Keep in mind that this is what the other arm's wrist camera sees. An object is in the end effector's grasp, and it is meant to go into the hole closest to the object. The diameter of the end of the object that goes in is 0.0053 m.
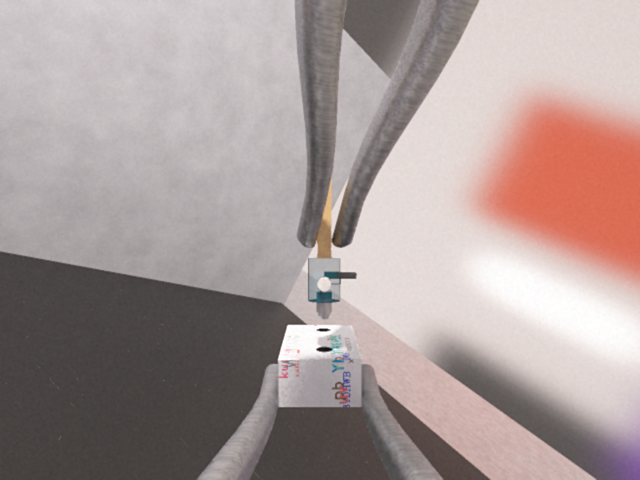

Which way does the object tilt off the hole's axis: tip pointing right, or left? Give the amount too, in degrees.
0°
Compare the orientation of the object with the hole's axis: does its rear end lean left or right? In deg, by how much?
0°
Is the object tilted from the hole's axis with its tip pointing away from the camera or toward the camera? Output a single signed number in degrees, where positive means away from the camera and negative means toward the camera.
-4
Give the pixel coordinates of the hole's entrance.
[324, 349]
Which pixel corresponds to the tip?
[324, 318]
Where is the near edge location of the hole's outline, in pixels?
[324, 352]
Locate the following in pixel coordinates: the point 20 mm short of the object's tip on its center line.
[324, 260]
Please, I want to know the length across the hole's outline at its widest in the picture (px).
17 px
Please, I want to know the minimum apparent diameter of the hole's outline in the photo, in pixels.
6 px
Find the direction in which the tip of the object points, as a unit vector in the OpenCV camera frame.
[0.00, 1.00, -0.01]
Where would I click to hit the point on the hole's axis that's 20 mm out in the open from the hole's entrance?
[324, 291]
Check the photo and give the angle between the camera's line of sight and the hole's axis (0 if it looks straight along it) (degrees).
71°
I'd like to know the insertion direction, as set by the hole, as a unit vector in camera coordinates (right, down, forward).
[0.00, 1.00, 0.07]
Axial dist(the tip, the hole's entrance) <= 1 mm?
no
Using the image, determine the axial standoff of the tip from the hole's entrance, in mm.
11 mm
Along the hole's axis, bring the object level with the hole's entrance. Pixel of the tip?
[324, 349]
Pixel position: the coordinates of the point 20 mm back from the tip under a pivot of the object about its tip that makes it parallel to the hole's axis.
[324, 260]
